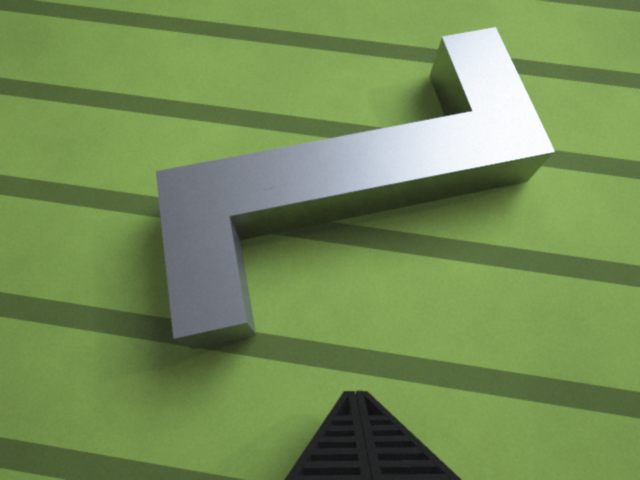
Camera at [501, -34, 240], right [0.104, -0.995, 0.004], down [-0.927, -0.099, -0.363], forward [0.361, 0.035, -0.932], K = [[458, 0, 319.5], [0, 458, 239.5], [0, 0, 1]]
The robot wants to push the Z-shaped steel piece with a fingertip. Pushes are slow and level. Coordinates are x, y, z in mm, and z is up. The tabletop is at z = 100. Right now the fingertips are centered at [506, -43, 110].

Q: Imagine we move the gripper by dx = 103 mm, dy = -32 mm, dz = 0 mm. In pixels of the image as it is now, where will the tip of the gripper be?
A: [469, 97]

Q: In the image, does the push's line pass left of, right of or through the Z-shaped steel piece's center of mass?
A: Right of it

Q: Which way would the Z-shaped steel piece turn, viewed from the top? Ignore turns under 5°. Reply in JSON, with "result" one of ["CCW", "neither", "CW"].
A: {"result": "CCW"}
